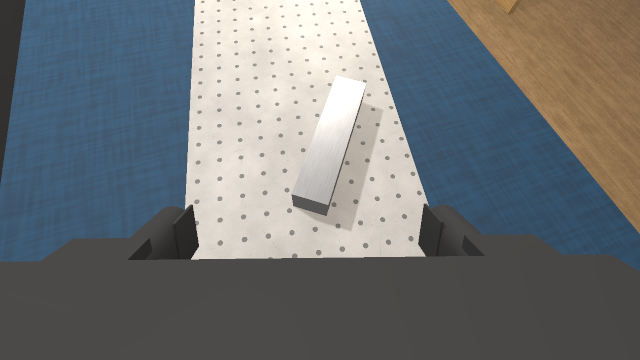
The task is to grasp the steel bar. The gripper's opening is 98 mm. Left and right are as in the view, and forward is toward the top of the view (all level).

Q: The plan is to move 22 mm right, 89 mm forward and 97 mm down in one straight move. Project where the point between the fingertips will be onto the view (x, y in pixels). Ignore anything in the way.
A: [336, 157]

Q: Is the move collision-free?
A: Yes.

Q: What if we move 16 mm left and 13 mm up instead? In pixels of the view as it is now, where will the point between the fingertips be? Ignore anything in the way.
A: [270, 215]

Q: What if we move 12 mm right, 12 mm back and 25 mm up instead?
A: [345, 239]
